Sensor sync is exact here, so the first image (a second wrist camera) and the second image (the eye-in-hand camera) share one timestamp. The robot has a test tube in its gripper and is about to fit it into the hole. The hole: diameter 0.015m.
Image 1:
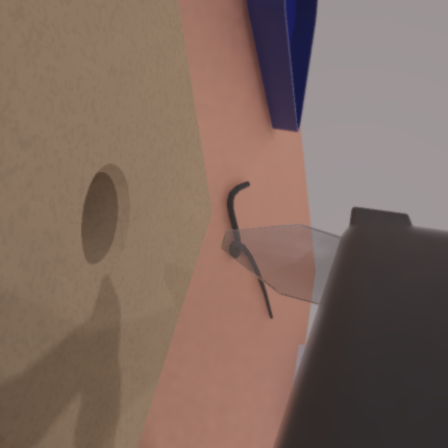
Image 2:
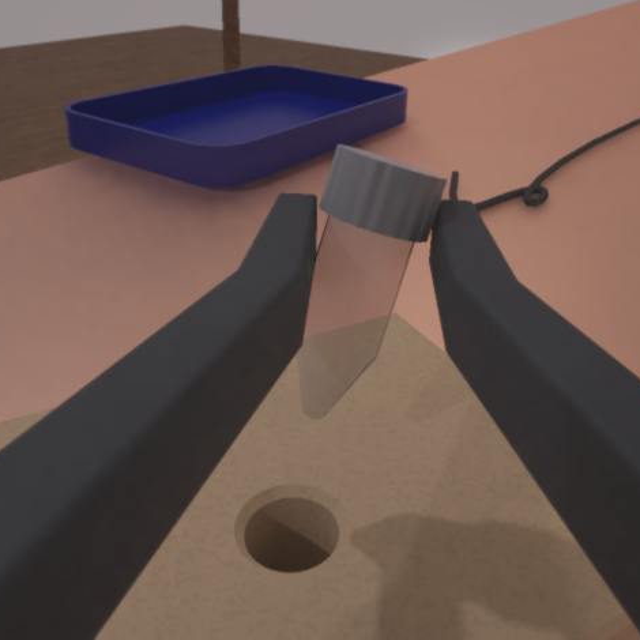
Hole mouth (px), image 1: (108, 219)
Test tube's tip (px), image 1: (223, 239)
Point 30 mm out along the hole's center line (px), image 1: (291, 244)
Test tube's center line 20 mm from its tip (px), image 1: (329, 270)
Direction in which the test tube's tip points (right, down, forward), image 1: [-0.90, -0.27, -0.35]
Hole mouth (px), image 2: (292, 525)
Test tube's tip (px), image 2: (312, 413)
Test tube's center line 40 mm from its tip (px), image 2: (391, 164)
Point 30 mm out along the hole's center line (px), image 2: (292, 364)
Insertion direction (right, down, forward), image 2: [-0.04, 0.92, 0.39]
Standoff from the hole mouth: 17.8 mm
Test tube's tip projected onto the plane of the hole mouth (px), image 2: (311, 502)
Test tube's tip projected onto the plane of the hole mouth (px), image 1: (121, 225)

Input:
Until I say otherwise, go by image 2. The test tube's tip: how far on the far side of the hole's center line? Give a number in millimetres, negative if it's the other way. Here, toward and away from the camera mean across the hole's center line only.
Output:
+4.7

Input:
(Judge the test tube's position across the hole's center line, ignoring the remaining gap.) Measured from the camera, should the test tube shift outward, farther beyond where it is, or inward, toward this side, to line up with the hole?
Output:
Inward

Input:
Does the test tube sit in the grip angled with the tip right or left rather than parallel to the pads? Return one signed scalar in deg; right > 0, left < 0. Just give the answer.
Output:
-15

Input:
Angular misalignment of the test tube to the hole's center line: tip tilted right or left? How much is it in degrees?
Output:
Left, 16°

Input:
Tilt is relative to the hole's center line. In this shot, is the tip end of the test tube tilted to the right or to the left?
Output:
It's tilted to the left.

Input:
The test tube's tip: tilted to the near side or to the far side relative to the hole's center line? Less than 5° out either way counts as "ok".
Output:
Near side

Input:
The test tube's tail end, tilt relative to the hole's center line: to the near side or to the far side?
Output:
Far side
